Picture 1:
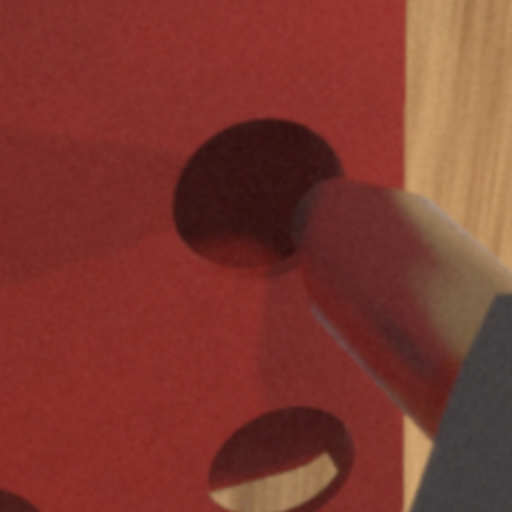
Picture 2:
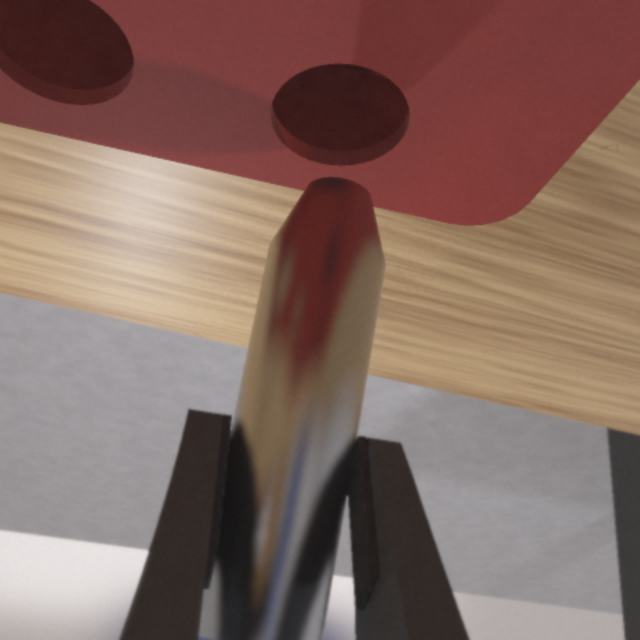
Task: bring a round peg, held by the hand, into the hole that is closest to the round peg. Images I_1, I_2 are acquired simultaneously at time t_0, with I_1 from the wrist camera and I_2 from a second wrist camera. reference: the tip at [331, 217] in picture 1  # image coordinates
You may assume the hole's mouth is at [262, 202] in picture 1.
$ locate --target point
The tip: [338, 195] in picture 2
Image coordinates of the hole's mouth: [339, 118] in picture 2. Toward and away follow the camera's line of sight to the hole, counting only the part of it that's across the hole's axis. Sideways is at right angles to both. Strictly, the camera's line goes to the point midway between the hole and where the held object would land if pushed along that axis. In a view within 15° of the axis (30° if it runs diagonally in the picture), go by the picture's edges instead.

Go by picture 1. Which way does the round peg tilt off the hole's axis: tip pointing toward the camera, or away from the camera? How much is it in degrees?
8° toward
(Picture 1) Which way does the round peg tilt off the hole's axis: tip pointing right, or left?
Left
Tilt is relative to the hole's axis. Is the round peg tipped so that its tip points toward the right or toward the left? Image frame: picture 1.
Its tip points toward the left.
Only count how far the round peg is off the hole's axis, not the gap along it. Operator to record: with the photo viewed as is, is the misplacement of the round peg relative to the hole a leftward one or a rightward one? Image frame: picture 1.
Rightward
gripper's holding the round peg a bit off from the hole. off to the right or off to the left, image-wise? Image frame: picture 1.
to the right
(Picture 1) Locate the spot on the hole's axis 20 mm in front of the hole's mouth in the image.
[305, 263]
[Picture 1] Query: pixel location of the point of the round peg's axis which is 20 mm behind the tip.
[402, 287]
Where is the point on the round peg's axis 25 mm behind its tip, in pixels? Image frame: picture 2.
[317, 311]
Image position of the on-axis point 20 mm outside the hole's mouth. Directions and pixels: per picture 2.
[334, 202]
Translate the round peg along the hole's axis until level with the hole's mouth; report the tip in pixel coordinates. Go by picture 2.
[341, 143]
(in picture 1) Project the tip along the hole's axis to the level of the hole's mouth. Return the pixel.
[302, 180]
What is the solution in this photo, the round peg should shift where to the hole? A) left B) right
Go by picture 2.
A
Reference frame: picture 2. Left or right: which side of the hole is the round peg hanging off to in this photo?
right
